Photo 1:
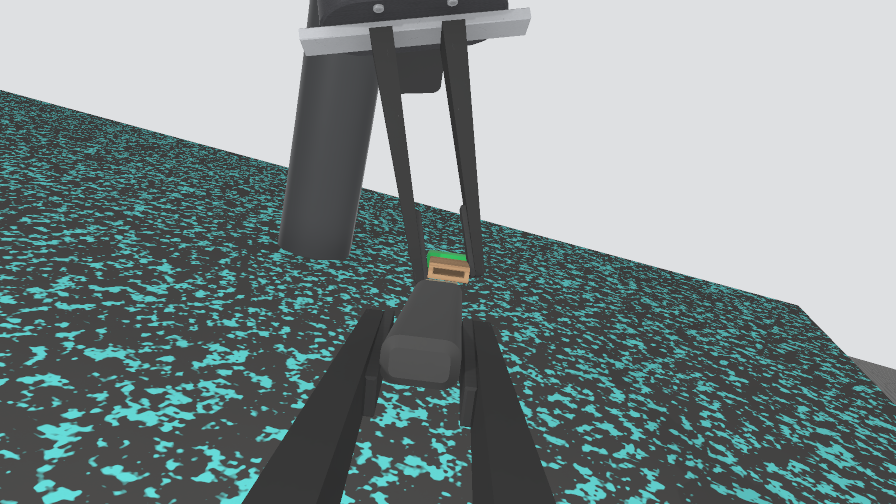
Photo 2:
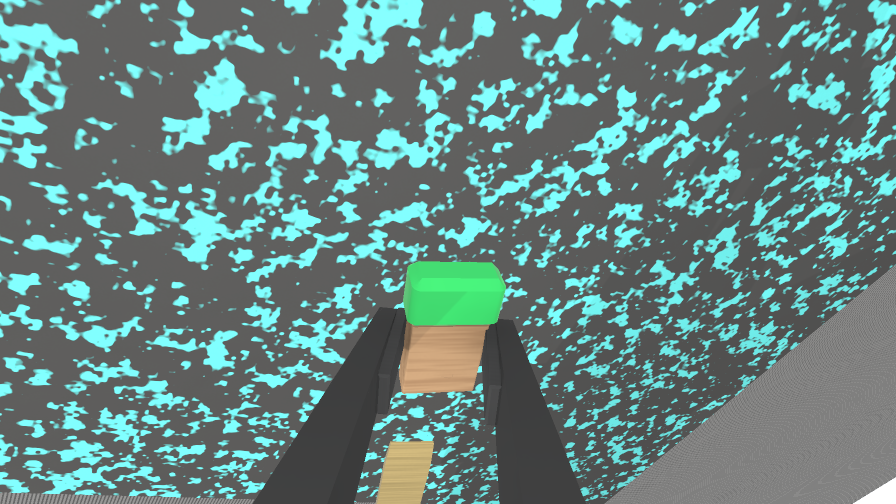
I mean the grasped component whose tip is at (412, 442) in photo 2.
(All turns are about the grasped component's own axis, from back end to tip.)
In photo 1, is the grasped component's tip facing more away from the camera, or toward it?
Away
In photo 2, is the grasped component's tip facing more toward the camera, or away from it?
Toward
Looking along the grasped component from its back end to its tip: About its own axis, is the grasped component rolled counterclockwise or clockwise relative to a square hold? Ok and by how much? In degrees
0°
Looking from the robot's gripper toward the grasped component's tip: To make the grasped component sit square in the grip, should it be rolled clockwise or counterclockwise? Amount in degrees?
0°
